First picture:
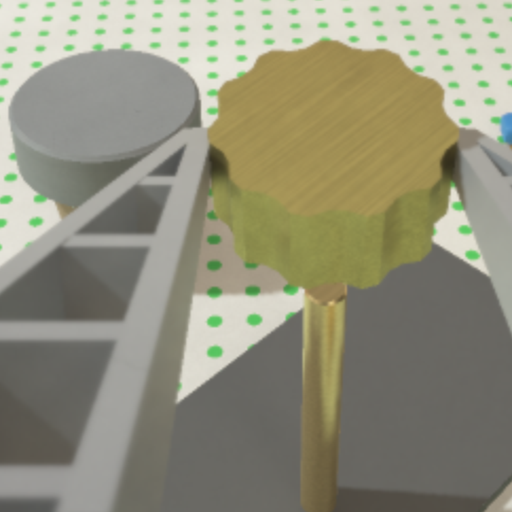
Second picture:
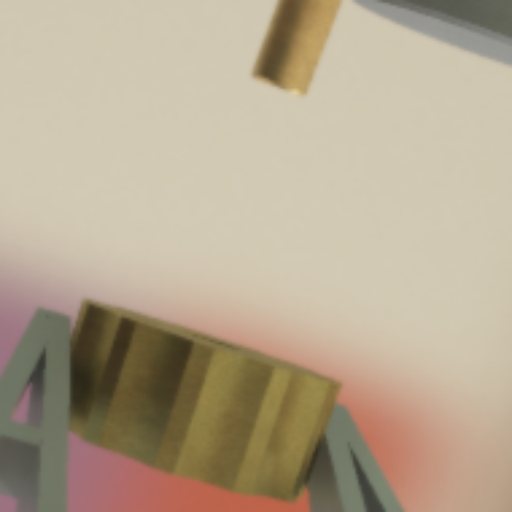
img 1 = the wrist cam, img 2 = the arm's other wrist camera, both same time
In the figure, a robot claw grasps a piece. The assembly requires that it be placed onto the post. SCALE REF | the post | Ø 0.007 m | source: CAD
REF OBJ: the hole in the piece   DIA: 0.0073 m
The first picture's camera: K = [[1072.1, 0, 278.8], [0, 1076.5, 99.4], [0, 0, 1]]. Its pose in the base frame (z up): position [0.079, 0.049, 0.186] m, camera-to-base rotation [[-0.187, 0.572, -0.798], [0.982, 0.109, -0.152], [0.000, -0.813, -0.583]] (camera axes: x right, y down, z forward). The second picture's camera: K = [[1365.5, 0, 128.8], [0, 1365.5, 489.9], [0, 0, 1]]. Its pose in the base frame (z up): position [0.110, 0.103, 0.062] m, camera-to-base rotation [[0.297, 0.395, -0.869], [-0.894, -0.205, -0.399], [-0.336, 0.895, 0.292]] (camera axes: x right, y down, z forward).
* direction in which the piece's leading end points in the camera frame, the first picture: [0.01, 0.72, 0.69]
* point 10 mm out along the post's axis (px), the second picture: (246, 169)
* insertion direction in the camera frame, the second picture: [0.34, -0.90, -0.29]
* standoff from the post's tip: 29.0 mm
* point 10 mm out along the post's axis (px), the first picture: (327, 241)
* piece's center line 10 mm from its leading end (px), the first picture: (331, 144)

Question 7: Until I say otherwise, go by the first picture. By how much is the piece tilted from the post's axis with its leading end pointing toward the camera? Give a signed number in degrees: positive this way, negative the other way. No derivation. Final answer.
-8
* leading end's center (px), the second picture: (211, 340)
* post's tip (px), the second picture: (277, 87)
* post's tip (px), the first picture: (325, 287)
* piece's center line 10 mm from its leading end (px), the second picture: (184, 421)
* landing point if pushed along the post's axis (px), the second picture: (304, 96)

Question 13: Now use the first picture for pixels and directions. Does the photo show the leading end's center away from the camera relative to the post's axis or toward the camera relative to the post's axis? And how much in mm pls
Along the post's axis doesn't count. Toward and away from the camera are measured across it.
toward, 11.0 mm

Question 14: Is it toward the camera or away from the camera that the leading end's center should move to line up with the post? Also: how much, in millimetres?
away, 11.0 mm
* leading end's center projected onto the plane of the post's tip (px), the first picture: (324, 340)
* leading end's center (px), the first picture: (330, 195)

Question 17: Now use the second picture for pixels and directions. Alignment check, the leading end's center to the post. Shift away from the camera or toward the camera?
away

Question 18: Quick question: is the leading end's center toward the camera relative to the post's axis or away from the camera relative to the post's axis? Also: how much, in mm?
toward, 10.5 mm
